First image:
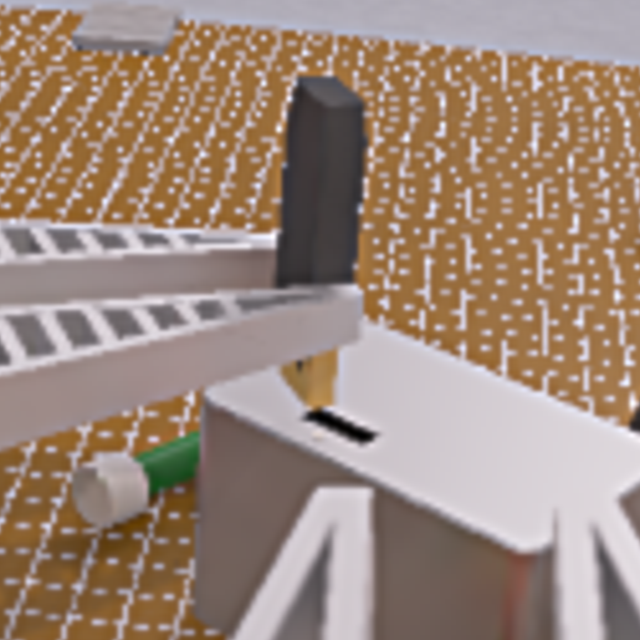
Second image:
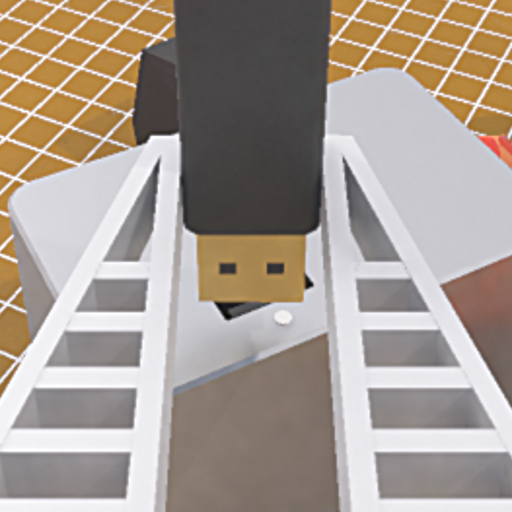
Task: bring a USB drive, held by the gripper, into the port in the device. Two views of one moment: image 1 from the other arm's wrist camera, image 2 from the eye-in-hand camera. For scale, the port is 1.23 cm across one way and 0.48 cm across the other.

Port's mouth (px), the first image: (340, 426)
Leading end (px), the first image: (305, 390)
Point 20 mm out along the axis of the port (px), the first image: (350, 307)
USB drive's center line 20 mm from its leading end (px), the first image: (315, 268)
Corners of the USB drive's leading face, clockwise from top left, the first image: (277, 373), (304, 370), (335, 406), (306, 410)
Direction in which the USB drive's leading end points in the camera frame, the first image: [-0.10, 0.87, 0.48]
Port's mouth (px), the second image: (262, 290)
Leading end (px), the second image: (251, 288)
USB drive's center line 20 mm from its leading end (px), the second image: (251, 157)
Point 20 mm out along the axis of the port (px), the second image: (263, 167)
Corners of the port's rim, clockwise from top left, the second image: (208, 294), (296, 260), (315, 286), (226, 321)
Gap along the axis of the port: 6.2 mm
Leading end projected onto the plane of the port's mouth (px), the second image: (250, 324)
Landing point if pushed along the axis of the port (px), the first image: (302, 426)
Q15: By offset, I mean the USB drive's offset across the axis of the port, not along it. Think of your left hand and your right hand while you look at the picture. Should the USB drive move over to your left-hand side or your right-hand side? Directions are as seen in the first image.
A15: It should move over to the right-hand side.
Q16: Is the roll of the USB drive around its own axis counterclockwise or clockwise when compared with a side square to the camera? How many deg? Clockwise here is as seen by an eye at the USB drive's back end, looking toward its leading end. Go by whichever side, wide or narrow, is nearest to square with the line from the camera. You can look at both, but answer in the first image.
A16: Can't tell exactly from this view: probably between 20 degrees counterclockwise and 50 degrees counterclockwise. A closer look or another angle would help.
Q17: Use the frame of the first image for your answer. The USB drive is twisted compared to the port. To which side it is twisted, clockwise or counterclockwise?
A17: Clockwise
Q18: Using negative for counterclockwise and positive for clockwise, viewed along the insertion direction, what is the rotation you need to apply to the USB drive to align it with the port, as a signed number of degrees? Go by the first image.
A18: -28°
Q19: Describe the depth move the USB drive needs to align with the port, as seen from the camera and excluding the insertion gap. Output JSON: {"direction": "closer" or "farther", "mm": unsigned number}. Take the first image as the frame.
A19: {"direction": "farther", "mm": 1.0}
